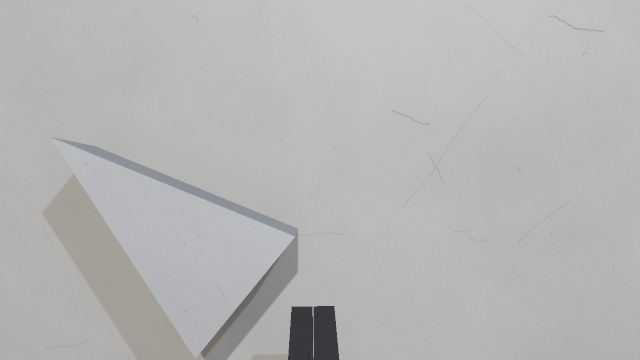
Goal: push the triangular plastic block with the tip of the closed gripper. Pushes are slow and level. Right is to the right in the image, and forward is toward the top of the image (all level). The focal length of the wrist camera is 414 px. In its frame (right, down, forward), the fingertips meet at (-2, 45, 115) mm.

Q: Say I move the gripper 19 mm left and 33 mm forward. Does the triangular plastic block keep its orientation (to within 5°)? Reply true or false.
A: false

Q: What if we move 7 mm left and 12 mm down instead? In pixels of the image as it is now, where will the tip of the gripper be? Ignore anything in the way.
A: (288, 328)

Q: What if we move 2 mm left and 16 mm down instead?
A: (305, 323)
